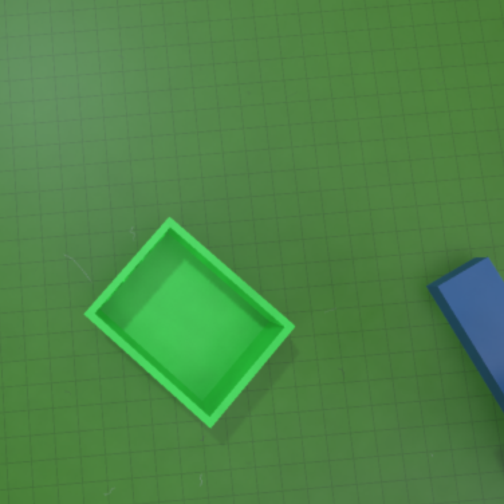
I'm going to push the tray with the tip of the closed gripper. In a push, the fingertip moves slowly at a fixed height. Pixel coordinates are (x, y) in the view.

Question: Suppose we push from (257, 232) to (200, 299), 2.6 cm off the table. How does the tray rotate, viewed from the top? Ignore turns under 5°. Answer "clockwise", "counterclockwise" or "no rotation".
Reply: no rotation
